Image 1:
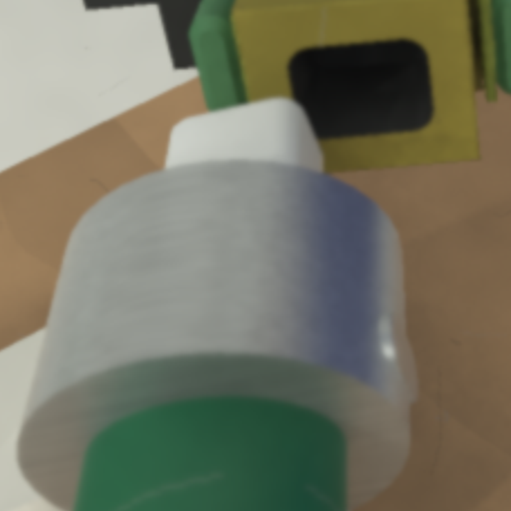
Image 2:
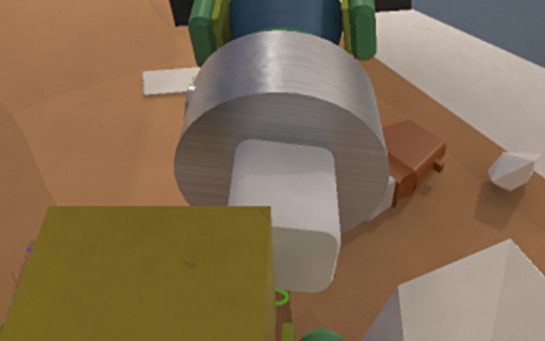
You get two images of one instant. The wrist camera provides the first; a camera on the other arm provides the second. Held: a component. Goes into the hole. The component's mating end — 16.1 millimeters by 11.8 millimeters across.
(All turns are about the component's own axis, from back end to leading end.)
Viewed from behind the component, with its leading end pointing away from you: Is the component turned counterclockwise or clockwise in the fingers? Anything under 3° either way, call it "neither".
counterclockwise

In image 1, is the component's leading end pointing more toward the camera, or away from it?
away
